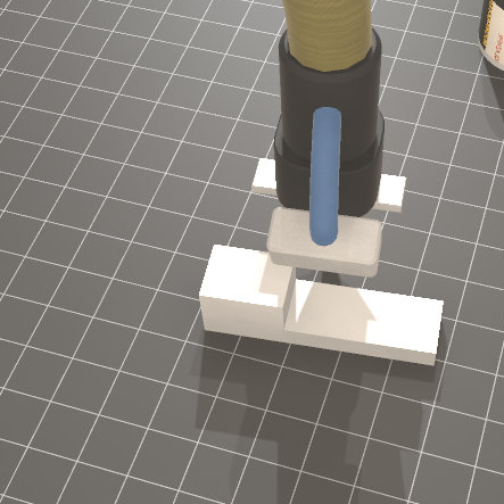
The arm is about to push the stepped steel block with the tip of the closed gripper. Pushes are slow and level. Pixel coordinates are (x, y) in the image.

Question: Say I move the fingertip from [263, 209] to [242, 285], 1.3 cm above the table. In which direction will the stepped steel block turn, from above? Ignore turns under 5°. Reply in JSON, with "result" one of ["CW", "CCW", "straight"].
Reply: {"result": "CCW"}
